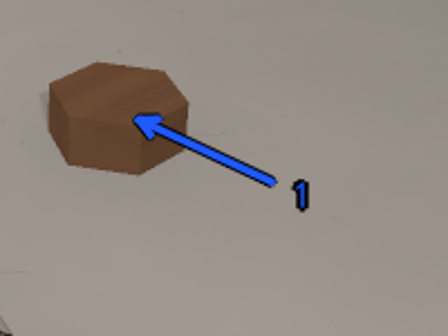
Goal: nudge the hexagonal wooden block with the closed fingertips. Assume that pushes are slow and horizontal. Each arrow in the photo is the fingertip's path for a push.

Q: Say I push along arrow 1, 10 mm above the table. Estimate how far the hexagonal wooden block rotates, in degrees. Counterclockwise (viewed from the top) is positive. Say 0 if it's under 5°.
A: 0
